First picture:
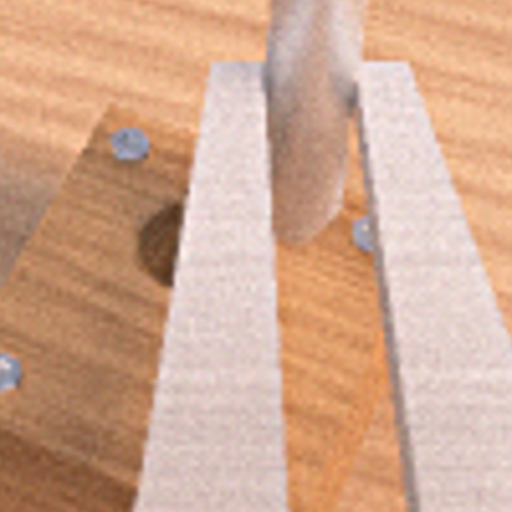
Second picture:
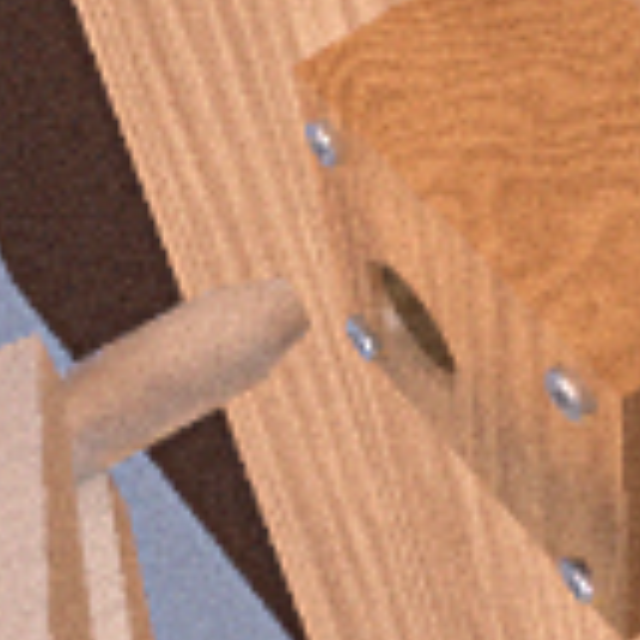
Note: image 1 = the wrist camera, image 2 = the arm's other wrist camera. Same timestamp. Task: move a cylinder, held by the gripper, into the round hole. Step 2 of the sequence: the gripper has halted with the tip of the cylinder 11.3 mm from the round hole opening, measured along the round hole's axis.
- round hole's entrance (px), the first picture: [190, 240]
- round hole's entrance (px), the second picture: [411, 324]
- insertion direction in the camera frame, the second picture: [0.86, -0.51, 0.10]
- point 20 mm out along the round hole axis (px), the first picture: [189, 146]
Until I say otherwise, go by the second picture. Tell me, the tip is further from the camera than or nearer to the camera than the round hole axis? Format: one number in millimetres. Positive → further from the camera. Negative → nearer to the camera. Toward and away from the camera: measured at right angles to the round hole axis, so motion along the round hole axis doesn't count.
-11
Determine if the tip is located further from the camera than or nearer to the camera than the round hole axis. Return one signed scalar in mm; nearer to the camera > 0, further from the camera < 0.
11
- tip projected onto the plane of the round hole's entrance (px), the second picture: [396, 241]
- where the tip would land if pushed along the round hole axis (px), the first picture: [291, 276]
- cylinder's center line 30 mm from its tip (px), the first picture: [312, 60]
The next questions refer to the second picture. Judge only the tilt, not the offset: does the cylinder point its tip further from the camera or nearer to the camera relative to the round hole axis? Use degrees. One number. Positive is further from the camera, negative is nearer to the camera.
-1
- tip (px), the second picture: [294, 302]
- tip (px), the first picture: [295, 225]
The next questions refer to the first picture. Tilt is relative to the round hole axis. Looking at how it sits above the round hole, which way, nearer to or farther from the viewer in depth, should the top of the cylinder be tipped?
Toward the viewer
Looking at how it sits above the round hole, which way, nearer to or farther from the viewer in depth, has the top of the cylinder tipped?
Away from the viewer
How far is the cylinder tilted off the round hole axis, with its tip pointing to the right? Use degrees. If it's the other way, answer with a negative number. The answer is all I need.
-1
